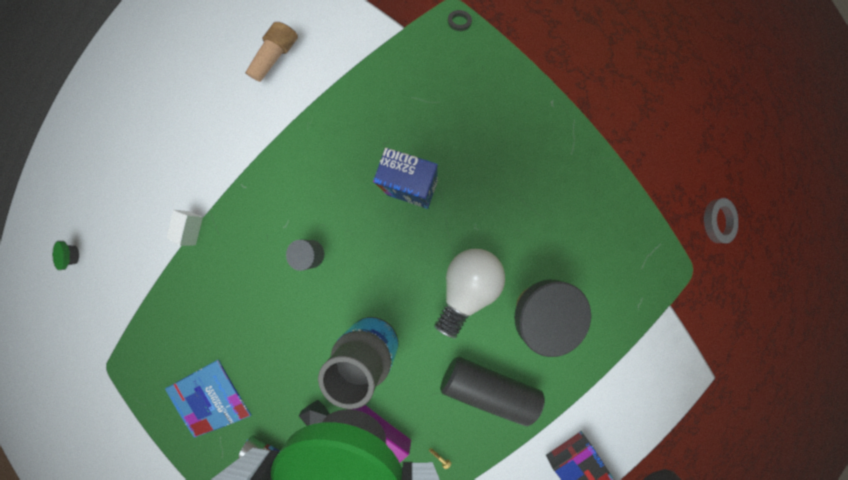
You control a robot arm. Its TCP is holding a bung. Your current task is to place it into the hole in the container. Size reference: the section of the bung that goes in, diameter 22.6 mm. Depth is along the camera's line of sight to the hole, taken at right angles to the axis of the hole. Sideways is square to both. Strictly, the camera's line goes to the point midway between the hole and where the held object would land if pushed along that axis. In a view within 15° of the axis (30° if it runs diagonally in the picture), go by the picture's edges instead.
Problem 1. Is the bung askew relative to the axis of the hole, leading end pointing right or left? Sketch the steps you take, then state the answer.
Leading end at (352, 438)
20 mm back along its center line: (339, 478)
If it were straight, that would be at (334, 477)
The difference has a component of 3.9 px right
At about 4.04 px/mm, that's 3.9 / 4.04 = 1.0 mm
Its rear end leans asin(1.0 / 20) = 3° that way, so its leading end points left
So: Left

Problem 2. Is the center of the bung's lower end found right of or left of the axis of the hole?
Right

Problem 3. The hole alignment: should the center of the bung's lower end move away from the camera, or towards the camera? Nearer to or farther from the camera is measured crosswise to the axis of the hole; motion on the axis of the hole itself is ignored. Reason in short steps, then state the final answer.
Leading end at (352, 438), hole at (345, 383)
Gap along the axis ≈ 64.2 mm
Pushed straight in, it lands at (383, 366)
Its miss has a component of 33.4 px towards the camera
Scale that way ≈ 1.85 px/mm
Offset = 33.4 / 1.85 = 18.1 mm
So: Away
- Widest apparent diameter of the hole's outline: 48 px
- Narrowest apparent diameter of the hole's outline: 41 px
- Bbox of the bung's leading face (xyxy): [319, 409, 386, 464]
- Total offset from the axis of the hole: 21.6 mm
